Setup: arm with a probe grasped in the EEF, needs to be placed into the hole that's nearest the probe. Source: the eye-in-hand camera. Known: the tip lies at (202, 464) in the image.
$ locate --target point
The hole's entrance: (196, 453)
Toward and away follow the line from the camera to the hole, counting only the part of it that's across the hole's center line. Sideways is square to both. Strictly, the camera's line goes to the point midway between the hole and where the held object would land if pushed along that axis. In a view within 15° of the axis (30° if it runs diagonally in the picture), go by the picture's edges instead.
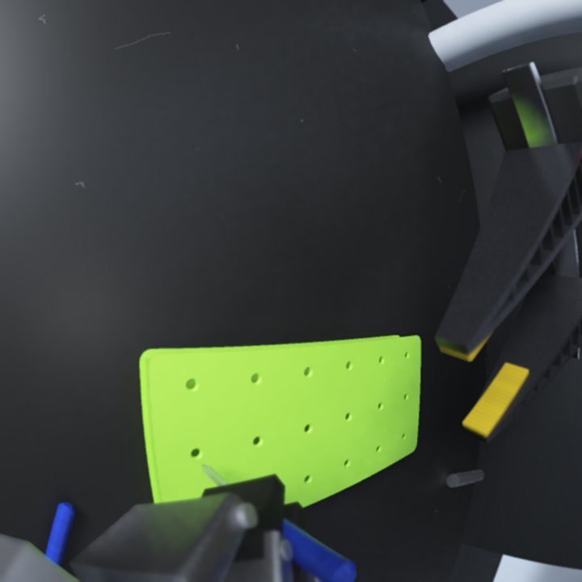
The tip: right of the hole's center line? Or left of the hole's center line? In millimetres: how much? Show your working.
Tip at (202, 464), hole at (196, 453)
Gap along the axis ≈ 8.4 mm
Pushed straight in, it lands at (193, 456)
Its miss has a component of 3.6 px left
Scale that way ≈ 2.48 px/mm
Offset = 3.6 / 2.48 = 1.5 mm
=> 1.5 mm left

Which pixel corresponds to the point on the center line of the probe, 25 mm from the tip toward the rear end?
(234, 494)

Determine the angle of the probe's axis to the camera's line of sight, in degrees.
32
